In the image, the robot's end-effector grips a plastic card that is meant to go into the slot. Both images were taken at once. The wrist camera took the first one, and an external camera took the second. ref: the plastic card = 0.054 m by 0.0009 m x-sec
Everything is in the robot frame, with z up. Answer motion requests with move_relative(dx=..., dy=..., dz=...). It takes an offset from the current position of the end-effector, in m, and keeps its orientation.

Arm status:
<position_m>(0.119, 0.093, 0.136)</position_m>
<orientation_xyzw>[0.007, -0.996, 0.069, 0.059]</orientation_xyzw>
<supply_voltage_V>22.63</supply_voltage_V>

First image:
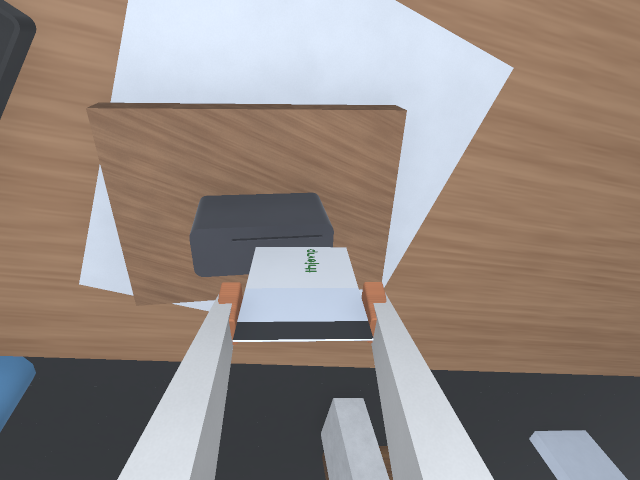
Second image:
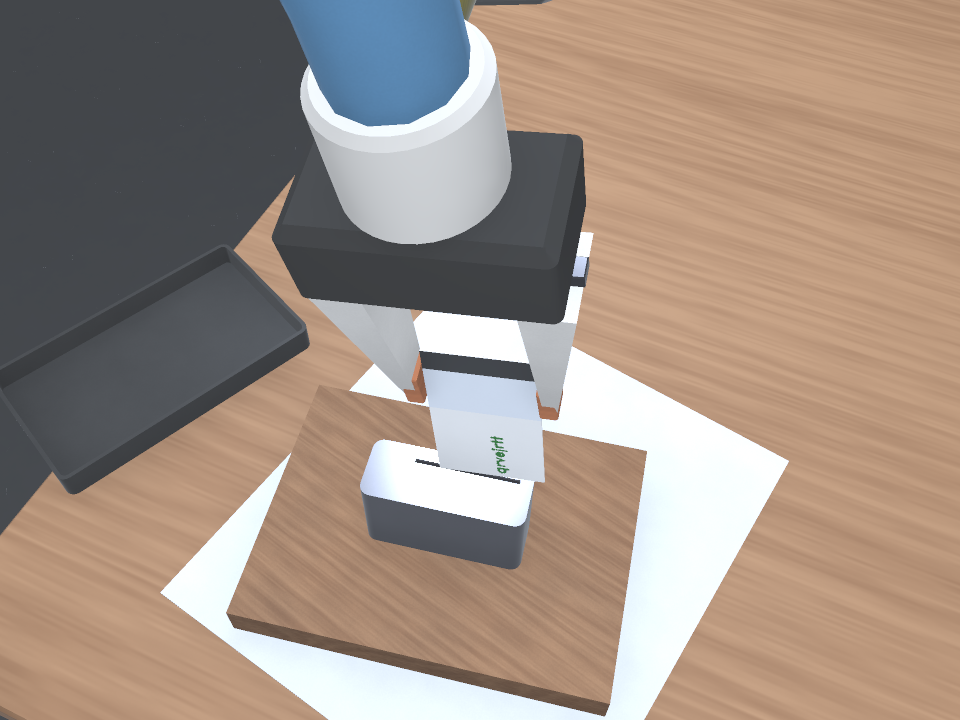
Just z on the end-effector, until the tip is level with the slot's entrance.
move_relative(dx=0.000, dy=0.000, dz=-0.007)
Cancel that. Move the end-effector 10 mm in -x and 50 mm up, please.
move_relative(dx=-0.010, dy=0.000, dz=0.050)
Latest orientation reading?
[0.007, -0.996, 0.069, 0.059]
